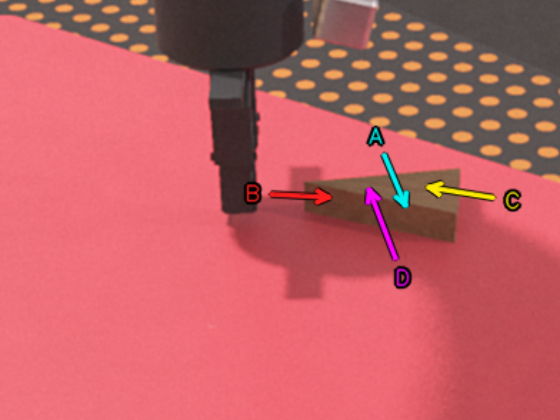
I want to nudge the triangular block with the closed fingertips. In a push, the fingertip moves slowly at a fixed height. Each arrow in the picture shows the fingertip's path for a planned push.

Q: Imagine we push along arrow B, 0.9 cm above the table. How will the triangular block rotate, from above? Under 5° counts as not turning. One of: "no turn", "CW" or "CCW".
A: no turn
